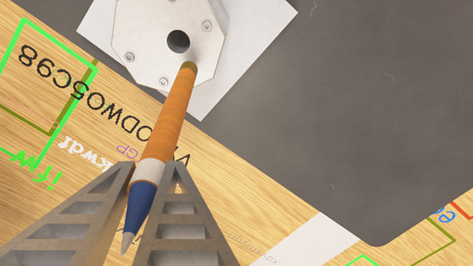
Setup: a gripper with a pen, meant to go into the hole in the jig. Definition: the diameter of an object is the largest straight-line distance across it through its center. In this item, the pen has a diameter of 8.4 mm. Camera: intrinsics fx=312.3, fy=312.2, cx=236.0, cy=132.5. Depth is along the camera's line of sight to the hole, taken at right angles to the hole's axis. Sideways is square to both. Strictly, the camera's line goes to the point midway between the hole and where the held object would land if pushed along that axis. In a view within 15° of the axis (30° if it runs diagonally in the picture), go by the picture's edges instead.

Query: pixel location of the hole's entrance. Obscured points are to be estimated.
(178, 41)

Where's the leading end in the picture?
(189, 68)

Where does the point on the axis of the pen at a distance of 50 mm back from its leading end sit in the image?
(170, 121)

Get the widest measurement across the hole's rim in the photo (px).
25 px

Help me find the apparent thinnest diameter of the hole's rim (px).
22 px

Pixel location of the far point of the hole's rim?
(172, 51)

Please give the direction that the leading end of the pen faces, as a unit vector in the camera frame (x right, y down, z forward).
[0.00, -0.53, 0.85]

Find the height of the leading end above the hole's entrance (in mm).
6.9 mm

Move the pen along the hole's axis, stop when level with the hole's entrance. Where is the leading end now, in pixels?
(191, 64)

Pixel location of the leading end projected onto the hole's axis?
(175, 45)

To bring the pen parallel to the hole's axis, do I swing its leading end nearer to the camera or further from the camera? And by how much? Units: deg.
further, 2°

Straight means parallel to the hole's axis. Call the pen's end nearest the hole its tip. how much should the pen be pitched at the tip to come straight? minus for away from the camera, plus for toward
-2°

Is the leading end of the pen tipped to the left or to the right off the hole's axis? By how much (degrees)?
left, 2°

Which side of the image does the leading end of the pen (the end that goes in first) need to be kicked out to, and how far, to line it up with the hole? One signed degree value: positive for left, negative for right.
-2°

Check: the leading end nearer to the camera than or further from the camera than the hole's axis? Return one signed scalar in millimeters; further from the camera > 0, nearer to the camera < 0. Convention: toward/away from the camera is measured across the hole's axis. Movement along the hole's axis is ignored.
+6.0

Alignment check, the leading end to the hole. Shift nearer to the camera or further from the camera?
nearer
